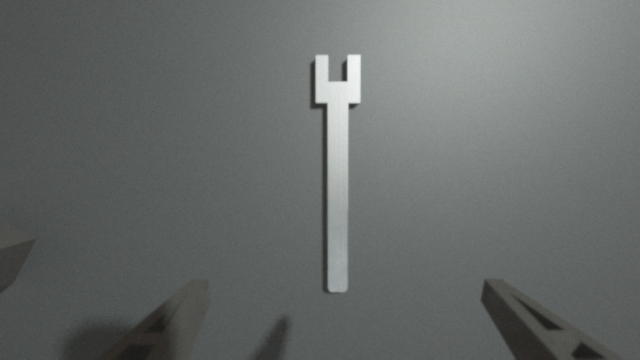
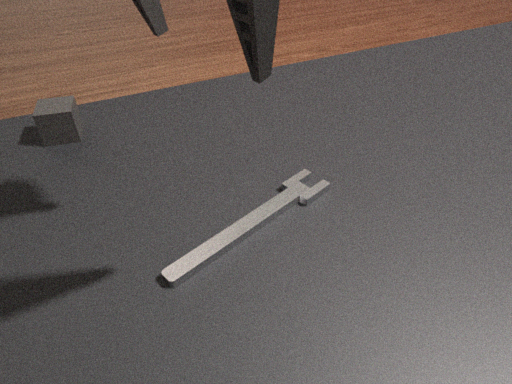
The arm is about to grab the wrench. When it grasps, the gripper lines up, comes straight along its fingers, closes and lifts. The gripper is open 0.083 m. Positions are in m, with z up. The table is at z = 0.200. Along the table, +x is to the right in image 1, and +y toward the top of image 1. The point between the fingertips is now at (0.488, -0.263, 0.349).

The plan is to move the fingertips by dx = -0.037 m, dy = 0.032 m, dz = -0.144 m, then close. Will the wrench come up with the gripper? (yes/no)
no
